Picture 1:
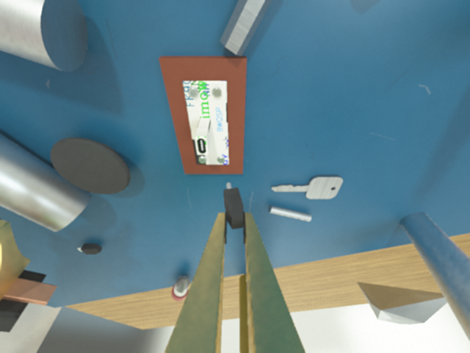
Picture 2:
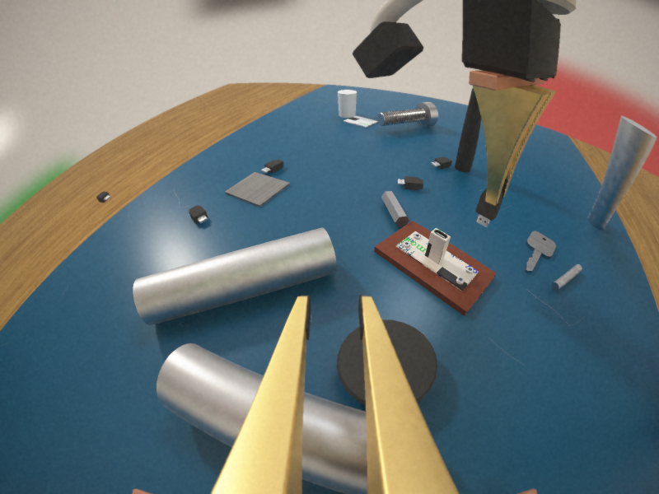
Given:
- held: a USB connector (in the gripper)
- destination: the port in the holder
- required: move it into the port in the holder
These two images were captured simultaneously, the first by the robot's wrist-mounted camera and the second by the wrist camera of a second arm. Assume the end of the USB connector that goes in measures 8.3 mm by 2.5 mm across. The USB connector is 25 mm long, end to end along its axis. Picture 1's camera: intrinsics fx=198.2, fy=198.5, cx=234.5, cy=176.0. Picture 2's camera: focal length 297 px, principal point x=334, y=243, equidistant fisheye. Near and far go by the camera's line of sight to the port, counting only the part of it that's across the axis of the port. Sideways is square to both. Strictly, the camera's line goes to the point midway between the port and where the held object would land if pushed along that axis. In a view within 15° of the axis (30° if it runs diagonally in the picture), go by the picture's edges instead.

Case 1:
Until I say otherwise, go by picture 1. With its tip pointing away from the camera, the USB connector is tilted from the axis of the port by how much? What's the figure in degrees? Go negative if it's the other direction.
+3
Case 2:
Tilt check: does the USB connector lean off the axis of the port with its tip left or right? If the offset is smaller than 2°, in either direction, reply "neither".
left
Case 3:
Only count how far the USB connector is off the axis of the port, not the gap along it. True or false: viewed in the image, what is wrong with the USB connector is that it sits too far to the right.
True
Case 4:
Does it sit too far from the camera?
Yes.
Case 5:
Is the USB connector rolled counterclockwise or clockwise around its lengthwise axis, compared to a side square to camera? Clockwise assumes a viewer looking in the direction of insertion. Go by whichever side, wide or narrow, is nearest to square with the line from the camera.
clockwise
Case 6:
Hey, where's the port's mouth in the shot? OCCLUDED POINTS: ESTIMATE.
x=201, y=146
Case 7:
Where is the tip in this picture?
x=228, y=187
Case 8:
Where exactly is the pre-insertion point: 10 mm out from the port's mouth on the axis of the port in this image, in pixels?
x=199, y=156
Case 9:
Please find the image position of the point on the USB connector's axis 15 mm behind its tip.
x=233, y=207
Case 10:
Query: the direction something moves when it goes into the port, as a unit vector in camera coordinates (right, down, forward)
[0.00, -0.67, 0.74]
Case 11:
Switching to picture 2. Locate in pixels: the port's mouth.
x=440, y=234
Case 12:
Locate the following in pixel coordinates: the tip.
x=481, y=224
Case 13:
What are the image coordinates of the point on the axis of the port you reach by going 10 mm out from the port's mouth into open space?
x=444, y=222
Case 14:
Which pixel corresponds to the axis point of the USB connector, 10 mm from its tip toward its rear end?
x=487, y=210
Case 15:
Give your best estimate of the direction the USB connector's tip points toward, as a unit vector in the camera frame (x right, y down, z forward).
[-0.12, 0.82, 0.56]
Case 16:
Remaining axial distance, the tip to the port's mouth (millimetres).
13 mm
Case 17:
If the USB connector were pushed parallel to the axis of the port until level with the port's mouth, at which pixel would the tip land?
x=476, y=238
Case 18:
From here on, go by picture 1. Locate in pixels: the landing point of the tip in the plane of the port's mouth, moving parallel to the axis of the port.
x=229, y=173
